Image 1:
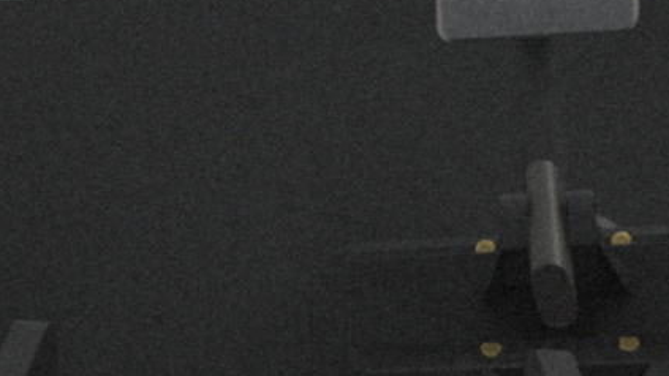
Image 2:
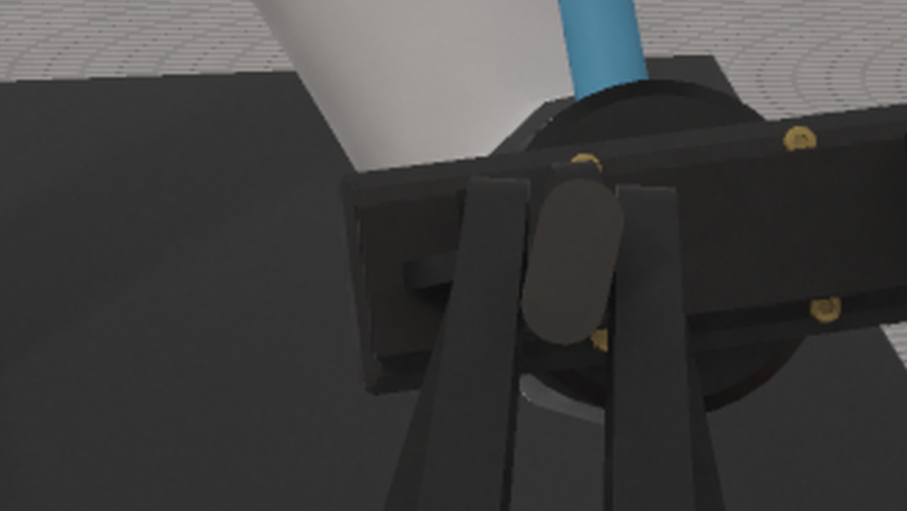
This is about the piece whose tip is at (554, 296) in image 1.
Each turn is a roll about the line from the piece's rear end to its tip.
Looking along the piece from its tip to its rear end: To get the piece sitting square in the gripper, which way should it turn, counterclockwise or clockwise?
Clockwise

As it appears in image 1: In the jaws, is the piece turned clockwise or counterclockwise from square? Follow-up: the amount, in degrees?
10° counterclockwise

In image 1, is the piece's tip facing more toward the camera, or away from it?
Toward

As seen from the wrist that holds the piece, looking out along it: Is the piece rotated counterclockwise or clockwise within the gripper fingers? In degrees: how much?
10° clockwise

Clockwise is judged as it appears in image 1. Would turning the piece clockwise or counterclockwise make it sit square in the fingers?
Clockwise
